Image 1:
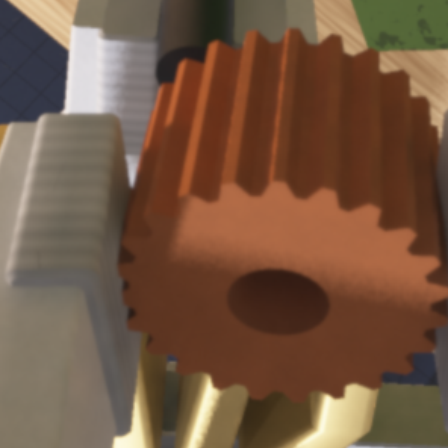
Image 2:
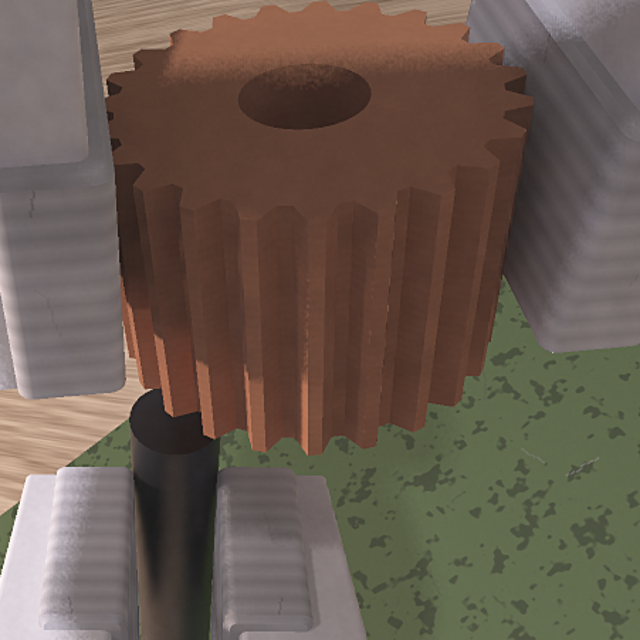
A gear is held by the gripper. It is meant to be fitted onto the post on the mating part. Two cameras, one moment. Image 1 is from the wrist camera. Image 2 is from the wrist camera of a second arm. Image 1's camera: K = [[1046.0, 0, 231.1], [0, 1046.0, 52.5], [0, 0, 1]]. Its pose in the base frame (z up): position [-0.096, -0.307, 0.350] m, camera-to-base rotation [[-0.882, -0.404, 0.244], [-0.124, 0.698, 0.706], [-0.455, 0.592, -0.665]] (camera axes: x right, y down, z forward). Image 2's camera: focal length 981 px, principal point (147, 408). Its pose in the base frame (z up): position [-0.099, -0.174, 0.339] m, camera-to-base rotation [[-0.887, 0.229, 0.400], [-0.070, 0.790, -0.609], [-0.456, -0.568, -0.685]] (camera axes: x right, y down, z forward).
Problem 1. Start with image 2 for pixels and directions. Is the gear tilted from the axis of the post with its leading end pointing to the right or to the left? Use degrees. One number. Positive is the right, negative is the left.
6
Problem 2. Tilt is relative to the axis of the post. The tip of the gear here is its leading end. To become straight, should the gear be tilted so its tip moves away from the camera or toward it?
It should be tilted so its tip moves away from the camera.
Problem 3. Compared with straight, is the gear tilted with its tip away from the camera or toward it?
It's tilted with its tip toward the camera.
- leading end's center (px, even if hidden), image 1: (292, 143)
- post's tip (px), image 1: (192, 74)
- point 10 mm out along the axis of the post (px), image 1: (188, 143)
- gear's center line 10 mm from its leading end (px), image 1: (285, 218)
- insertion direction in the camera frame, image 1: [0.02, -0.67, 0.74]
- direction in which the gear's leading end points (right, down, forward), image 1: [0.11, -0.61, 0.78]
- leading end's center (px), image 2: (303, 321)
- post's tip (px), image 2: (175, 418)
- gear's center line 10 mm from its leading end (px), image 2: (303, 217)
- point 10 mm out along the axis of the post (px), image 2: (175, 337)
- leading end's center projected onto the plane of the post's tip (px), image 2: (291, 407)
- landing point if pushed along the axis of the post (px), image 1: (290, 71)
